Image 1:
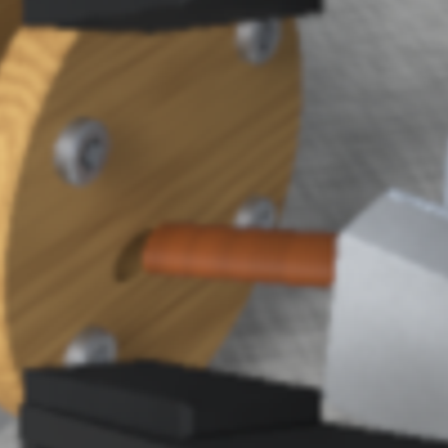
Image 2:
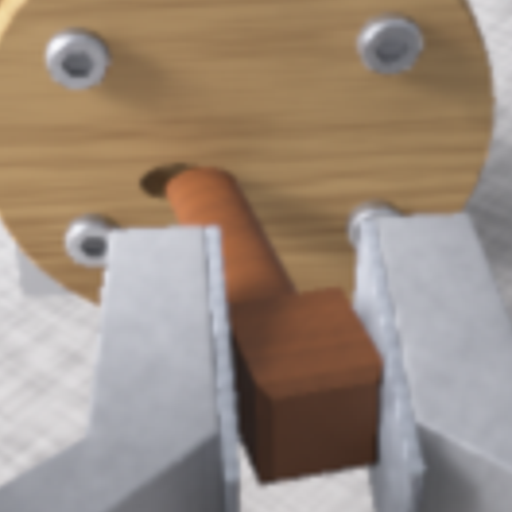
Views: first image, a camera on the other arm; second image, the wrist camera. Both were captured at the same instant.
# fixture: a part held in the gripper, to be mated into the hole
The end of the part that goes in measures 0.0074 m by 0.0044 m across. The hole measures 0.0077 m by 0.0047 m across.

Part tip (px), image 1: (159, 247)
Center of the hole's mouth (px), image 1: (136, 255)
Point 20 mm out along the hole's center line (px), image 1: (318, 318)
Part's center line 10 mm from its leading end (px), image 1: (255, 254)
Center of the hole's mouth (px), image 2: (176, 182)
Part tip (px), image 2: (201, 186)
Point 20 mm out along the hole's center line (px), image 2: (184, 310)
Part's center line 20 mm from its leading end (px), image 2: (251, 285)
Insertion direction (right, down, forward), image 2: [-0.03, -0.69, 0.73]
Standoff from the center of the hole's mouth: 0.9 mm
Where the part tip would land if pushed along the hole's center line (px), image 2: (201, 181)
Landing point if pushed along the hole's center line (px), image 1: (151, 244)

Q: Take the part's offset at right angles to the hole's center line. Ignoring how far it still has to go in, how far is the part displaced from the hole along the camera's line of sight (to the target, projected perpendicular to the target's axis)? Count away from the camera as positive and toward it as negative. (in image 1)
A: +2.1 mm

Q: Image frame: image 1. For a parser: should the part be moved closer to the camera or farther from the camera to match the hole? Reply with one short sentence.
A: It should be moved closer to the camera.

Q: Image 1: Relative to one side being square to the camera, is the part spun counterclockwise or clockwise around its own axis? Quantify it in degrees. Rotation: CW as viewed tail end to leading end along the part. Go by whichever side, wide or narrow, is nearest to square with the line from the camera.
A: Unclear from this view: probably between 18° counterclockwise and 46° counterclockwise. I'd look again from closer, or from another side.

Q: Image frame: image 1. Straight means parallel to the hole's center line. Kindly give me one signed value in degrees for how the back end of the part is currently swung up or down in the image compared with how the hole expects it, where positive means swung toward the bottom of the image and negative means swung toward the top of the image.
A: -13°

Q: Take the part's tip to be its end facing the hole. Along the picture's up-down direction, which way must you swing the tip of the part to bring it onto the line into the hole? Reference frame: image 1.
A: Upward

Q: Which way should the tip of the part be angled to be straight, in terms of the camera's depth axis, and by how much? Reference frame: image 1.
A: Away from the camera, 3°

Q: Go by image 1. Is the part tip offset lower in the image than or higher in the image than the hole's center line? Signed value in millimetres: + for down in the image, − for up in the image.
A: -1.4

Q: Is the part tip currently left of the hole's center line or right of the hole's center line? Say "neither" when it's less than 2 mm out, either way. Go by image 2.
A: Right

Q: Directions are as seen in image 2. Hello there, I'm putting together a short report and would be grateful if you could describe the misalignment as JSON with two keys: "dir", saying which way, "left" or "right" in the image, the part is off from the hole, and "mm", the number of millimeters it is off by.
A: {"dir": "right", "mm": 2.5}
